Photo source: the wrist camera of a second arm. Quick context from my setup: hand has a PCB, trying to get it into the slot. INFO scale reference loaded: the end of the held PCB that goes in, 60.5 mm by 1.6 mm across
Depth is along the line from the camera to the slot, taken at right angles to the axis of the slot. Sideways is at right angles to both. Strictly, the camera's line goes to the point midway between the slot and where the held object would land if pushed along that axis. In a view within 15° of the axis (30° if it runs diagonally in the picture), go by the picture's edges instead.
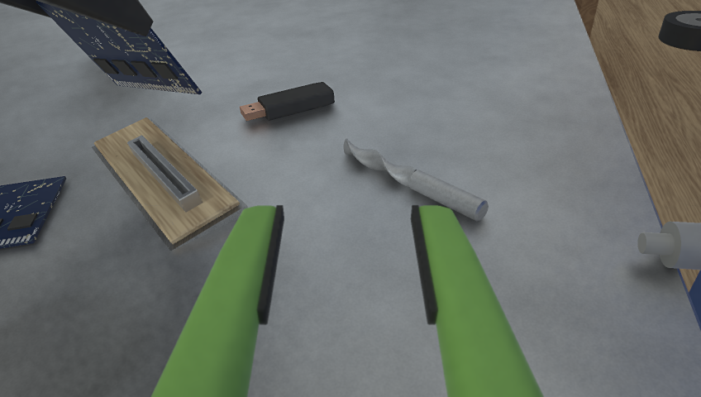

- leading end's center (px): [157, 88]
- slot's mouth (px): [158, 163]
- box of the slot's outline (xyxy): [133, 138, 188, 193]
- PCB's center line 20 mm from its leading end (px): [128, 57]
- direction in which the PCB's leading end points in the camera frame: [0.33, 0.53, 0.78]
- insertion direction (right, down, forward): [0.16, 0.74, 0.65]
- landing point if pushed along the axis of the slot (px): [174, 125]
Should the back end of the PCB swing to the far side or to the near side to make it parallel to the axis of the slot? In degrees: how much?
7° to the far side
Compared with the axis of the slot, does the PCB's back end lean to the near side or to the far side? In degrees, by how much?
7° to the near side
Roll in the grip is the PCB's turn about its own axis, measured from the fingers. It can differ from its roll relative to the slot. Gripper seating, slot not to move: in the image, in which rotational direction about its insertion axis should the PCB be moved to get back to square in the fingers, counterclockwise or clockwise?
Clockwise
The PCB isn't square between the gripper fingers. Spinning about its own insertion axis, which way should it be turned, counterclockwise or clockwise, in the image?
clockwise
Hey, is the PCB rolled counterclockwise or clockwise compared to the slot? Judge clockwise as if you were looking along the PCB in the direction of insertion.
counterclockwise
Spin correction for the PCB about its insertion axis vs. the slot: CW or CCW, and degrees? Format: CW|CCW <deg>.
CW 22
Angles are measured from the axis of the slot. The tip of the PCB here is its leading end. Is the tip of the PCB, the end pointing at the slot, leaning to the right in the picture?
Yes
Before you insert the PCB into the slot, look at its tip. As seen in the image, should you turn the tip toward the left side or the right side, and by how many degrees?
The left side, 16 degrees
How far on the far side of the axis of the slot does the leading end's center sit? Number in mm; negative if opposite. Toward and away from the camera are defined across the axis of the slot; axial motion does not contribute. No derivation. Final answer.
29.7
